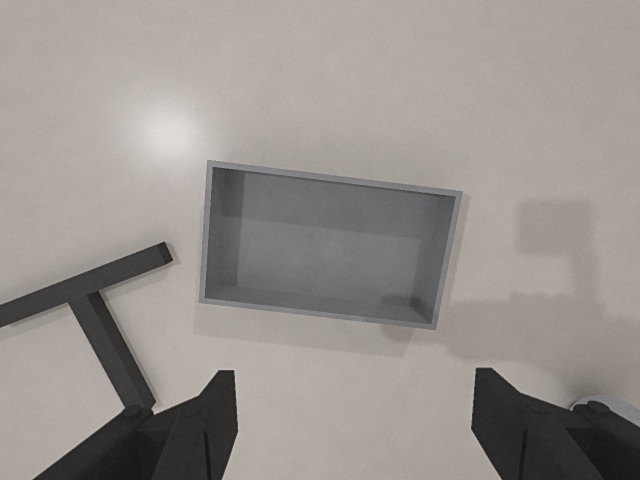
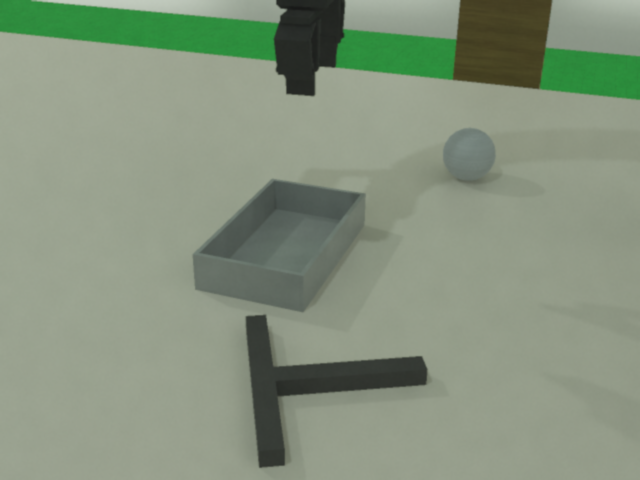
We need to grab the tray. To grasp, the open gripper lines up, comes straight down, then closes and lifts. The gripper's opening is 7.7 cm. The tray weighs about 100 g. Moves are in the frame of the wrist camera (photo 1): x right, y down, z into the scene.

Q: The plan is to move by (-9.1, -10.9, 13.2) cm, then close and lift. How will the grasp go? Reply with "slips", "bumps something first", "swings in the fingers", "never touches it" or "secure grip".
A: bumps something first

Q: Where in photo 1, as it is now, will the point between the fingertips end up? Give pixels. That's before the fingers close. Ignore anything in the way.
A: (206, 159)

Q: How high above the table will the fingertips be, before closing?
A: 1.6 cm

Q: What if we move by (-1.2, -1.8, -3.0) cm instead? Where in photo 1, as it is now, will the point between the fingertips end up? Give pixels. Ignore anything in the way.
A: (316, 385)

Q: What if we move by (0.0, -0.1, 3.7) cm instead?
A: (346, 359)

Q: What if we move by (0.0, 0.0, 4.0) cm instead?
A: (345, 358)

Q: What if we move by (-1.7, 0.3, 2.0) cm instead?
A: (304, 384)
